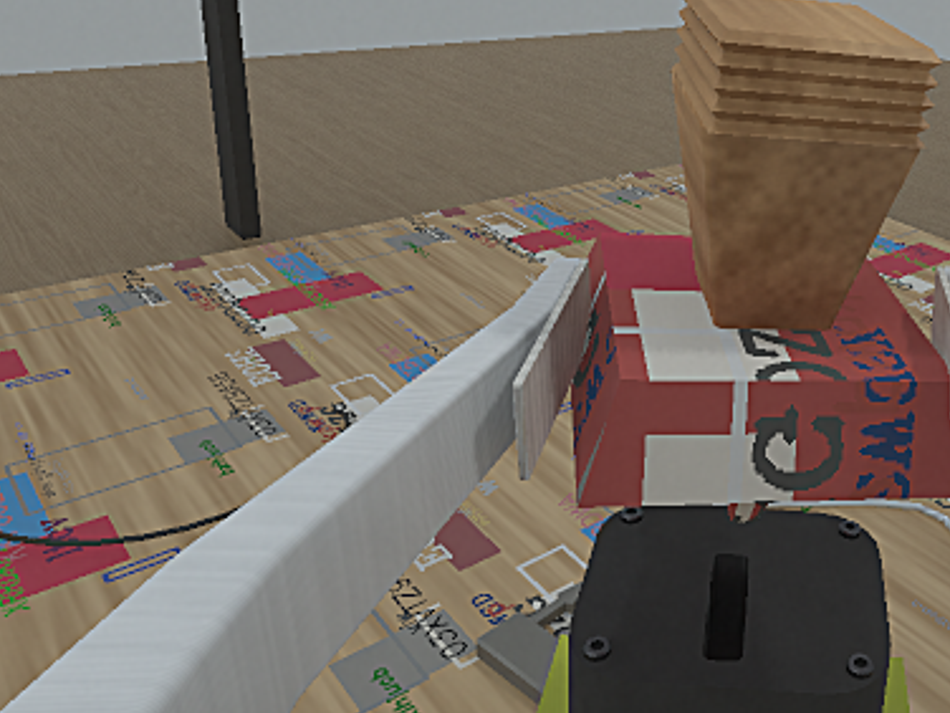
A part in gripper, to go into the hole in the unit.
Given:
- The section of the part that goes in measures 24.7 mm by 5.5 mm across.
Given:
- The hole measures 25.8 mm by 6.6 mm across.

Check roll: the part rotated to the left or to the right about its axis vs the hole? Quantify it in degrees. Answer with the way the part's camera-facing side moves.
right, 14°
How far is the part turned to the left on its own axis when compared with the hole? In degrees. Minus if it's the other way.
-14
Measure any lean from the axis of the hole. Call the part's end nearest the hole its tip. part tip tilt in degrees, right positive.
-3
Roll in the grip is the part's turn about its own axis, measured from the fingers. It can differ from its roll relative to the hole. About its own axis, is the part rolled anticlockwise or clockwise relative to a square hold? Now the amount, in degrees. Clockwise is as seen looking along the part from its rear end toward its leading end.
anticlockwise, 14°
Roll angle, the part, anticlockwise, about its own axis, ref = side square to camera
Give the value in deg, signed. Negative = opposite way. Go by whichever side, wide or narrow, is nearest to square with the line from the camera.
15
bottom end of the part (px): (734, 483)
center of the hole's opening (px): (727, 603)
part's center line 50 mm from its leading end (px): (775, 192)
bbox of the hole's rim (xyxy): [702, 554, 749, 661]
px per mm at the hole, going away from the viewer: 4.1
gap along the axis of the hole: 24.6 mm
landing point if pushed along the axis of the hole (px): (725, 607)
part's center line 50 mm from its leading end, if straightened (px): (754, 190)
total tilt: 3°
